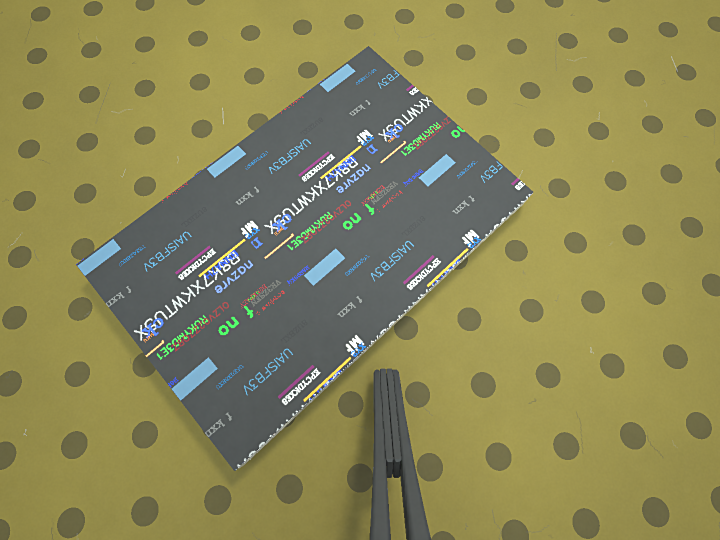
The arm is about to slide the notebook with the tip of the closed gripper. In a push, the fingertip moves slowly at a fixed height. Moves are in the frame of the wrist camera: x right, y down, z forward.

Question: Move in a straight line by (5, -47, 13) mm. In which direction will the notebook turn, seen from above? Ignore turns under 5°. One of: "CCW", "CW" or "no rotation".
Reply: CCW
